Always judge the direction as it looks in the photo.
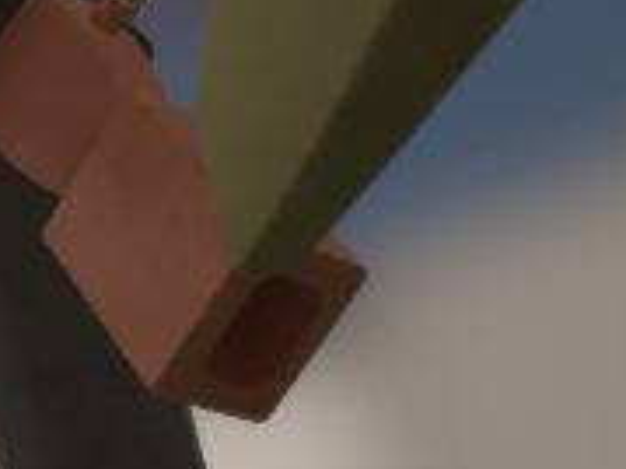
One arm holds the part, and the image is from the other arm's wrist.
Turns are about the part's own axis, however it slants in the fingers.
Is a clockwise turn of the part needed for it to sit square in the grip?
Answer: yes
